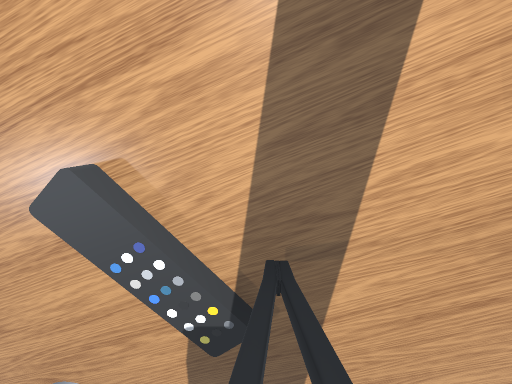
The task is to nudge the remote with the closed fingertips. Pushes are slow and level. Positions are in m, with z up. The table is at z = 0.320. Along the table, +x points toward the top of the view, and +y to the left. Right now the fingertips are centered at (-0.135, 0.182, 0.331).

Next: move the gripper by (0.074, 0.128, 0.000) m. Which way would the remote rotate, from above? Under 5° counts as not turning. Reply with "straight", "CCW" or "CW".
straight
